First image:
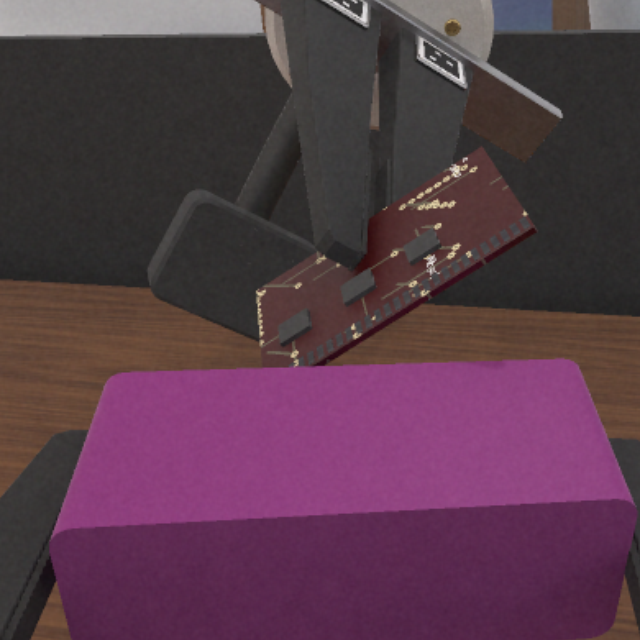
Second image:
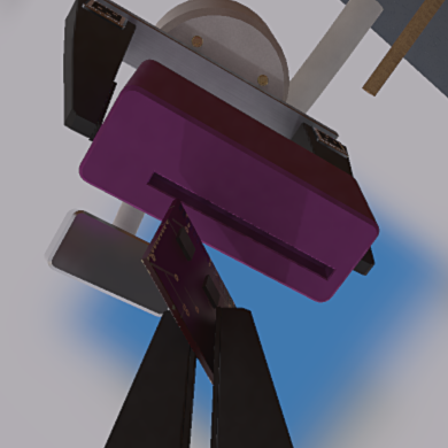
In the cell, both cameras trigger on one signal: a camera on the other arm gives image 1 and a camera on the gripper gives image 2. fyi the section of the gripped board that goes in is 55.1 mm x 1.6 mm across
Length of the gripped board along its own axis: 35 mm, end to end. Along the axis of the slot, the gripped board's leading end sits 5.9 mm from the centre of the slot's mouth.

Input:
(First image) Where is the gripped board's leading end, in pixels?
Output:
(399, 314)

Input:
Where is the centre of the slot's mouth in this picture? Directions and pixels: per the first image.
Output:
(386, 407)

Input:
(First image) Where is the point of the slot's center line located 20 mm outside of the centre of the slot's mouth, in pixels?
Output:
(381, 341)

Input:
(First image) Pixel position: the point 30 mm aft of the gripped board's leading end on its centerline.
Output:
(373, 232)

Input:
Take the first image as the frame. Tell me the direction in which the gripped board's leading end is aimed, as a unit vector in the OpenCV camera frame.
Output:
[0.23, 0.50, -0.84]

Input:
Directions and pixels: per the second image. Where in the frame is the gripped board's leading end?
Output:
(222, 286)

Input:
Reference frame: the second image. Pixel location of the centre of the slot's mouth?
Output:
(244, 228)

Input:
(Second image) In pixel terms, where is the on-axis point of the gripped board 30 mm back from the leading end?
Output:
(207, 351)

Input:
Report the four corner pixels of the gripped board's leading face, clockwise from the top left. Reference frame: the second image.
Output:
(174, 202), (180, 200), (266, 362), (261, 364)

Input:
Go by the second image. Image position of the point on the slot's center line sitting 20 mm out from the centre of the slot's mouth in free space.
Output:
(245, 265)

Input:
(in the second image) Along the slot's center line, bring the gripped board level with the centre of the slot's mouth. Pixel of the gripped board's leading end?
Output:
(223, 274)

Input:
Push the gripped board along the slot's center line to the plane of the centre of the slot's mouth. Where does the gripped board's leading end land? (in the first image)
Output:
(402, 334)

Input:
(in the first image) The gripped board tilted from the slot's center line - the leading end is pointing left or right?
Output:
right

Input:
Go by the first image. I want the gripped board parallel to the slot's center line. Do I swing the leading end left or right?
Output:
left

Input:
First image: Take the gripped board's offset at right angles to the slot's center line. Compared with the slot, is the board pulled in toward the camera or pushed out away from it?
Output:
Pulled in

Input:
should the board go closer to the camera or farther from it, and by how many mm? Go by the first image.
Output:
farther from the camera, 15.1 mm

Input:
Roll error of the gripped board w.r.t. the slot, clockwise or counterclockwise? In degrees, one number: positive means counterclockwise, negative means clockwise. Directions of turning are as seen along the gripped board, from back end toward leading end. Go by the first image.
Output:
-33

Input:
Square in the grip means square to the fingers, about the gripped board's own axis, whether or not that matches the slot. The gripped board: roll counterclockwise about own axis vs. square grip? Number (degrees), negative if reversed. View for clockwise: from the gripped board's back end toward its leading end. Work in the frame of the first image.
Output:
26

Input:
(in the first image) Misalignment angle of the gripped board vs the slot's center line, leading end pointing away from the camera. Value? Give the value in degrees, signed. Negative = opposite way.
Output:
1

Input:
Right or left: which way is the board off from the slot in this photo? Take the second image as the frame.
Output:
It's off to the left.

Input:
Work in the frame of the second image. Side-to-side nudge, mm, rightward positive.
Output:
5.8 mm
